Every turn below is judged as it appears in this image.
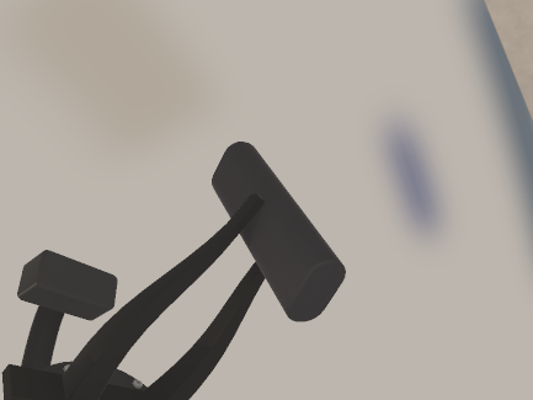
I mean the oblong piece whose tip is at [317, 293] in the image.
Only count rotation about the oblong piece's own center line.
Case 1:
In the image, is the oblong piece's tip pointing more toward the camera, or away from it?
Toward
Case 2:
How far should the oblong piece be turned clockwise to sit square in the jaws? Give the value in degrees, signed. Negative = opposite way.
13
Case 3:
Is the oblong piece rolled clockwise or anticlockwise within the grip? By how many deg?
Anticlockwise, 13 degrees
